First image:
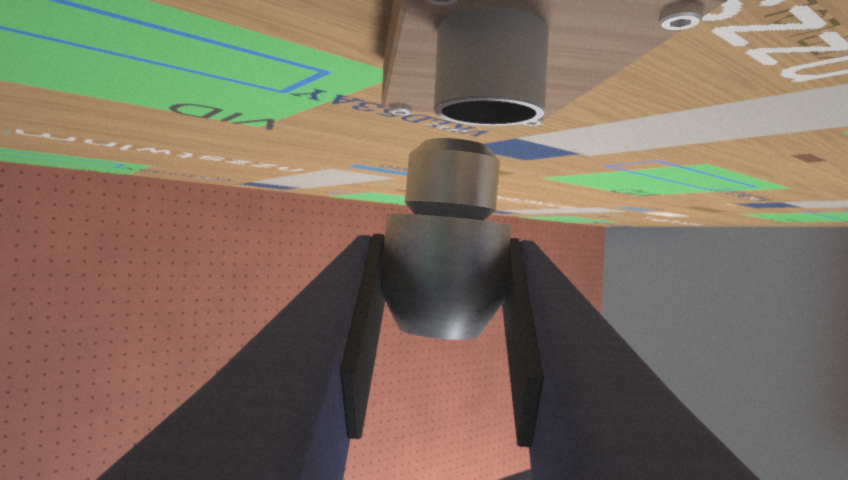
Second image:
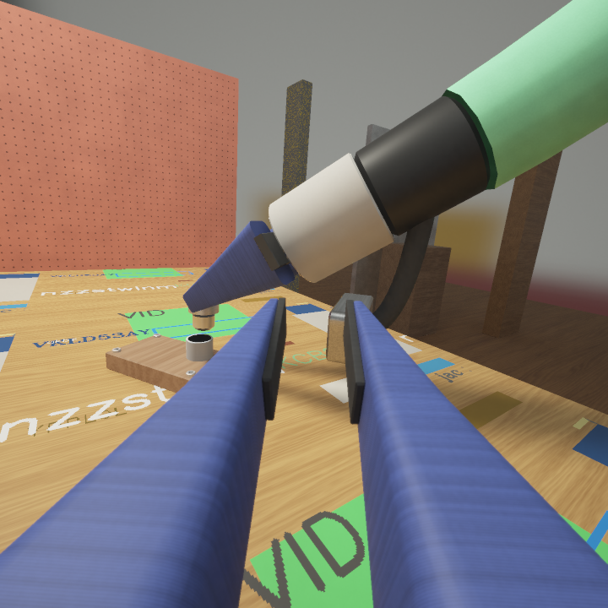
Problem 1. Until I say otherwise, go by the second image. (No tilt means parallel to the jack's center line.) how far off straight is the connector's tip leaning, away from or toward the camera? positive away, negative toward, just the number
-2.1°
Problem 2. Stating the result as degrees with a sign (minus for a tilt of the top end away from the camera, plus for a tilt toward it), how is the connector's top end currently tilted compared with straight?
-2.1°
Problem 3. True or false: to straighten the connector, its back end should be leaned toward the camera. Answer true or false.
true
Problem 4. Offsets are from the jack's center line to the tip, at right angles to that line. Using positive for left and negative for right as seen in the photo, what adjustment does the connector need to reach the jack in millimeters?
+3.0 mm
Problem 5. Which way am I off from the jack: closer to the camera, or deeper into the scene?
Deeper into the scene.
